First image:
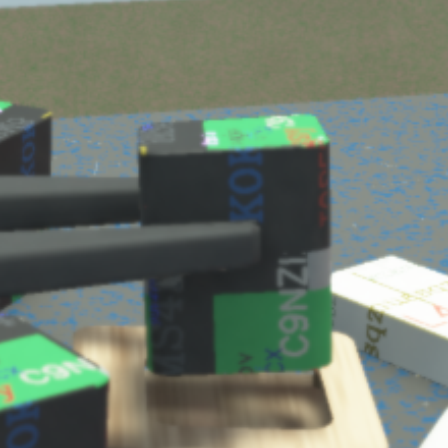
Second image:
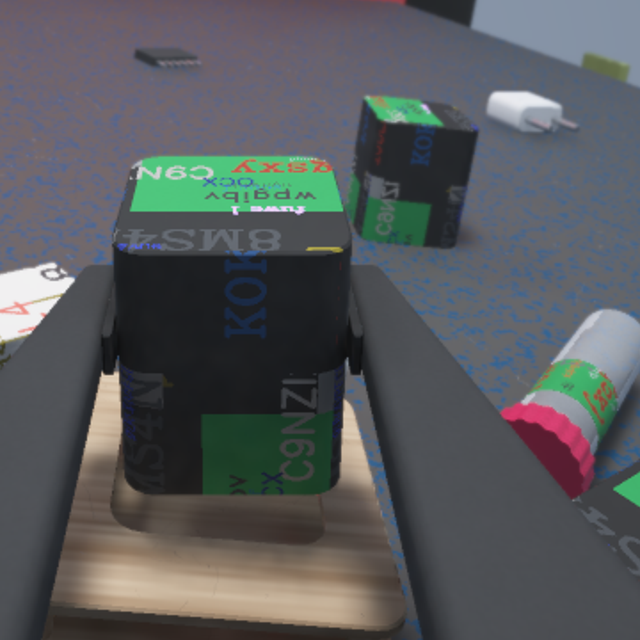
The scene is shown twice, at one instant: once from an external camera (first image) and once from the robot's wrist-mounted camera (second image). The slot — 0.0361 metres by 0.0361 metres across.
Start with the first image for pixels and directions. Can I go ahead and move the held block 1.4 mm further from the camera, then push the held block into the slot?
No. Swing the held block's tail end 5° to the right and 7° nearer to the camera, pivoting on its leading end. Then make that move, and guide it straight in.
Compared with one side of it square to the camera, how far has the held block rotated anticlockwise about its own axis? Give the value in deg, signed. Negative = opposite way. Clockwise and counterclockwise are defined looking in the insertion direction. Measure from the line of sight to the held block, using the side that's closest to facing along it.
2
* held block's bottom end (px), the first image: (236, 348)
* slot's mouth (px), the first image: (235, 389)
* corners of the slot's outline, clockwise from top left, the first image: (143, 351), (316, 356), (337, 430), (147, 425)
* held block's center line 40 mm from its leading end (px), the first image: (230, 150)
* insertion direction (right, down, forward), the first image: [0.01, 0.91, 0.40]
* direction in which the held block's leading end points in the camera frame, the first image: [0.08, 0.96, 0.28]
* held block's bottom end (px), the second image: (232, 421)
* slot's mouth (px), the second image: (218, 464)
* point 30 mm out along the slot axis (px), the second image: (238, 314)
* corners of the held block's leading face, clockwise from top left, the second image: (143, 362), (320, 362), (341, 495), (123, 495)
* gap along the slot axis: 9.5 mm
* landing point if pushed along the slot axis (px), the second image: (225, 467)
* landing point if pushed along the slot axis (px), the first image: (233, 391)
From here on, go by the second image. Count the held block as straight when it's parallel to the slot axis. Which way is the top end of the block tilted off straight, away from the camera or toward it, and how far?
Toward the camera, 5 degrees
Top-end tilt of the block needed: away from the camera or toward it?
The top end needs tilting 5° away from the camera.
